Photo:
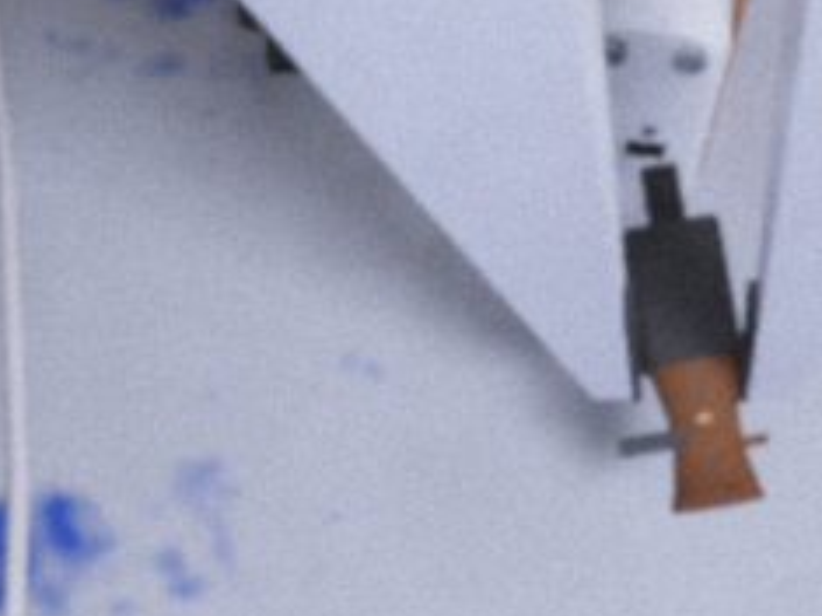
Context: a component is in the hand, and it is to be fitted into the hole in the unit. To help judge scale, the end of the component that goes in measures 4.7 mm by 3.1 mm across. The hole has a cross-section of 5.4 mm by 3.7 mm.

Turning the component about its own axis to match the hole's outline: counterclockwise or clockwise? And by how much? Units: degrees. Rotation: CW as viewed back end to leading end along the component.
Hard to tell from this view: probably between 25° clockwise and 16° counterclockwise. I'd look again from closer, or from another side.
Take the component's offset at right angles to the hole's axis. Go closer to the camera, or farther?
Farther.
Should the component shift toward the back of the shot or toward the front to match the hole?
Toward the back
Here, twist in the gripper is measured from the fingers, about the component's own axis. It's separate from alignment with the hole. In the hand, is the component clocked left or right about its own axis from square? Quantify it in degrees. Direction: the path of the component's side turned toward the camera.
Hard to tell from this view: somewhere between 20° left and 21° right. I'd look again from closer, or from another side.
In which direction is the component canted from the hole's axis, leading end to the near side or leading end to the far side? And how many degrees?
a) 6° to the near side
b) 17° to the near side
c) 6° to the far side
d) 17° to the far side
a
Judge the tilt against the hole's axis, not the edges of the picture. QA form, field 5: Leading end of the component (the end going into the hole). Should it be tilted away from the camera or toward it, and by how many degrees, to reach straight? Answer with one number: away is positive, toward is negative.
6°
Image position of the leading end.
[658, 169]
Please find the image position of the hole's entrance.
[645, 149]
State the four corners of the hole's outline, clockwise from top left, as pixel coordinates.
[626, 139], [667, 144], [664, 159], [623, 155]
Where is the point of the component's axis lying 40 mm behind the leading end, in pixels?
[713, 475]
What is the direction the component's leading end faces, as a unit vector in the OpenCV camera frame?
[-0.17, -0.97, 0.16]
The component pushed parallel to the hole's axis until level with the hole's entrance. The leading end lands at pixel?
[660, 122]
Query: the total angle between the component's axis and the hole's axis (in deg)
14°
